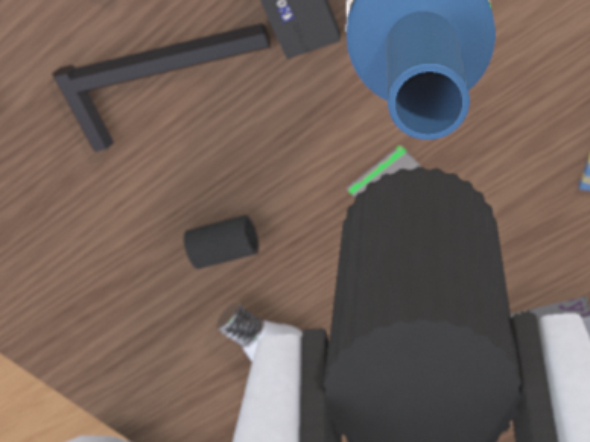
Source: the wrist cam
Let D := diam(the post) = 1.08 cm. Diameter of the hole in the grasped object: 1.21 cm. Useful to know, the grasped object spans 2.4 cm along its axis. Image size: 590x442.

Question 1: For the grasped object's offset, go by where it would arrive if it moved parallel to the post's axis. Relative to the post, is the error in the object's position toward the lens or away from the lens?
Toward the lens

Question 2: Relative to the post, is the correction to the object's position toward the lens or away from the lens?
Away from the lens

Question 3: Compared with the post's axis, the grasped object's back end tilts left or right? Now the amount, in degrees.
left, 2 degrees

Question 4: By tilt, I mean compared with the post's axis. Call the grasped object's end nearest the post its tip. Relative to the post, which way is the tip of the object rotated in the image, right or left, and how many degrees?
Right, 2 degrees

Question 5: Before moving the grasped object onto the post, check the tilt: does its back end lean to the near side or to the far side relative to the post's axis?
near side

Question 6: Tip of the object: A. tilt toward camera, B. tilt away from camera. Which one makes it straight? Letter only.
A

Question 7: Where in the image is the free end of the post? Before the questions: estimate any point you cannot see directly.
(428, 103)

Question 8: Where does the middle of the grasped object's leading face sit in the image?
(420, 237)

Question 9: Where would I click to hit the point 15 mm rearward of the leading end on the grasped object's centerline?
(421, 327)

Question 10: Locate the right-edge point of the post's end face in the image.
(469, 99)

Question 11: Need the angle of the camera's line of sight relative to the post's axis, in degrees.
27 degrees

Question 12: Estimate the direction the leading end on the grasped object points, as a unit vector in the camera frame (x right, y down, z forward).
[-0.02, -0.63, 0.77]

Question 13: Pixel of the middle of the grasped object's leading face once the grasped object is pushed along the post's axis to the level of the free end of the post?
(407, 86)
